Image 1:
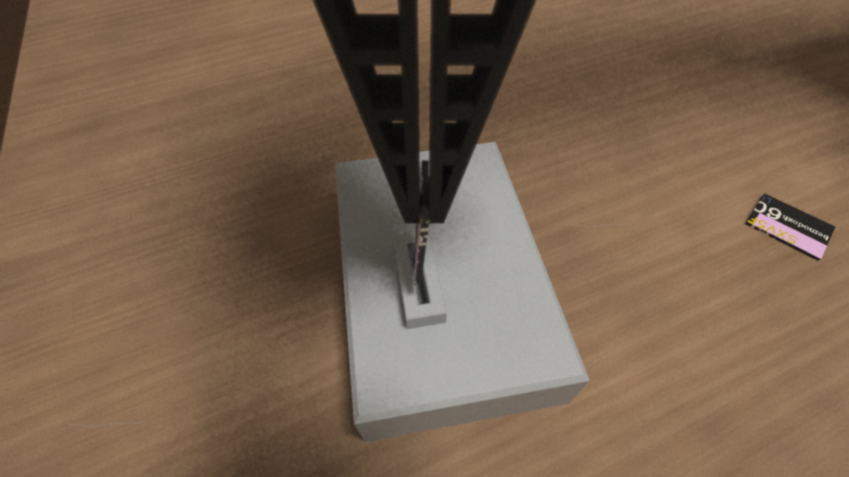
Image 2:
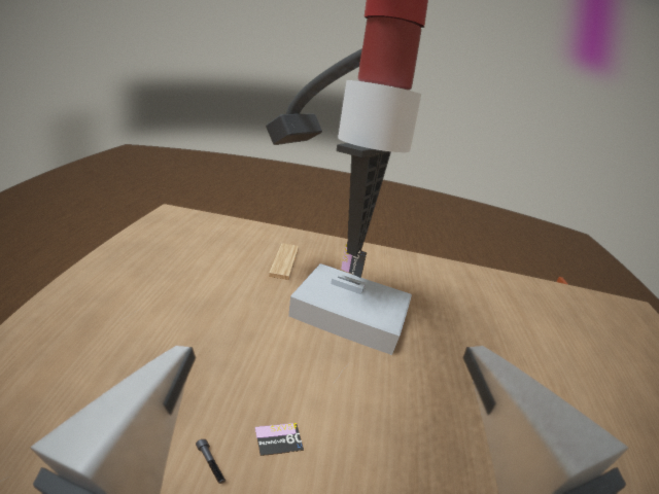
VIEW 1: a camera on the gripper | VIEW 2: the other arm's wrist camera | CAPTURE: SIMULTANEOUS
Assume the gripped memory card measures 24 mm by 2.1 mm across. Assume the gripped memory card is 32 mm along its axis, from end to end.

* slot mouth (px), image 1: [417, 271]
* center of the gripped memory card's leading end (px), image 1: [418, 254]
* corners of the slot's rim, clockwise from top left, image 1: [407, 242], [417, 241], [429, 302], [418, 304]
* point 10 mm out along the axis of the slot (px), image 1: [416, 255]
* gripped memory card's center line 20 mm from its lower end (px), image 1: [422, 216]
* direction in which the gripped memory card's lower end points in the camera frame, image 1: [-0.07, 0.60, 0.79]
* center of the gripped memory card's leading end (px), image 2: [351, 273]
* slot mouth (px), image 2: [349, 280]
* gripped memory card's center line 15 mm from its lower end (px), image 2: [353, 261]
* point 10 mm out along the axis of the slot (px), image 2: [350, 272]
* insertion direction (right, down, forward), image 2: [-0.15, 0.87, 0.46]
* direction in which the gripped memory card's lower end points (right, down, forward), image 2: [-0.12, 0.83, 0.54]
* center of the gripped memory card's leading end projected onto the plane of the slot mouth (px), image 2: [349, 280]
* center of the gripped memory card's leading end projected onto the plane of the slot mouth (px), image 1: [419, 269]
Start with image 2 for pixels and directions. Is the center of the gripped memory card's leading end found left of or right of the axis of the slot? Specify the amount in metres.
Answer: 0.0005 m right
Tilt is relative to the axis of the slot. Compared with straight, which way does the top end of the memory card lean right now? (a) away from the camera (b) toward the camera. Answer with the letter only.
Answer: b
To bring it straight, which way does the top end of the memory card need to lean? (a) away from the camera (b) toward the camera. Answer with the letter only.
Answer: a
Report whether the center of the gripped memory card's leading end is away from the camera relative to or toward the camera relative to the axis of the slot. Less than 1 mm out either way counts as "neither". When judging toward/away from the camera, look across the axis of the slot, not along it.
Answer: neither
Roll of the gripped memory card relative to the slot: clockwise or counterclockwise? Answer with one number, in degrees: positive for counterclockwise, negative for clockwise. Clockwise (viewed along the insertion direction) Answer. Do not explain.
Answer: -10
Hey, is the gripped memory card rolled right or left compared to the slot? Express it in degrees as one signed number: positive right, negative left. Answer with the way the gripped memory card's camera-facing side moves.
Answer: -10
